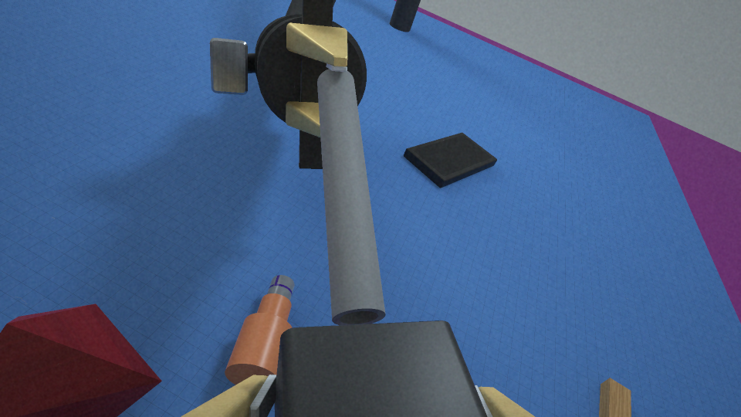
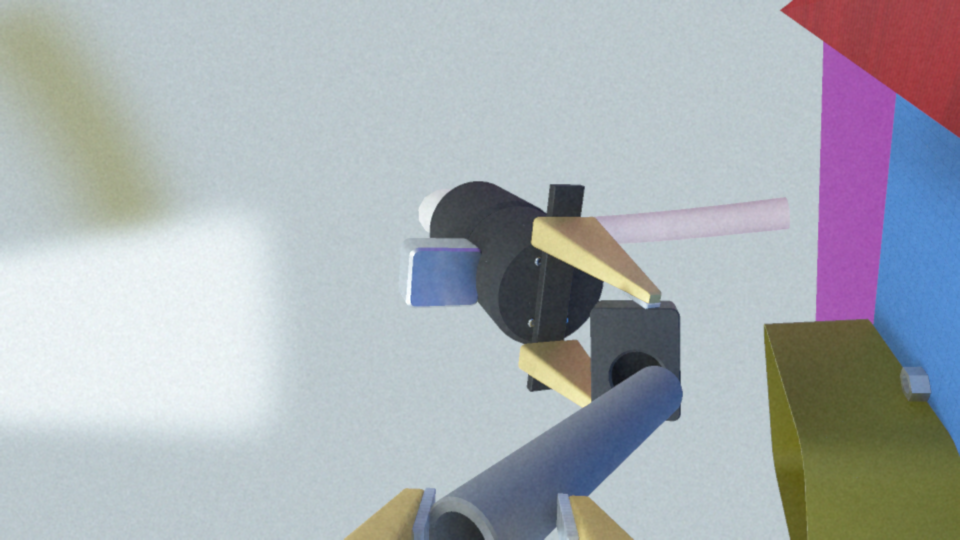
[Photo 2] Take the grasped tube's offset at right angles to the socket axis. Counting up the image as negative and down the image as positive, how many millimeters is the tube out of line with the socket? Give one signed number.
-0.9 mm
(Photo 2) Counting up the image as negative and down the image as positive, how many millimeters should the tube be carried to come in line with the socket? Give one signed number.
+0.9 mm
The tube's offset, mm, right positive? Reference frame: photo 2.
6.5 mm
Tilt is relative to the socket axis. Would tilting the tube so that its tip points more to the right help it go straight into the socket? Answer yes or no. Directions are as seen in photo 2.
no
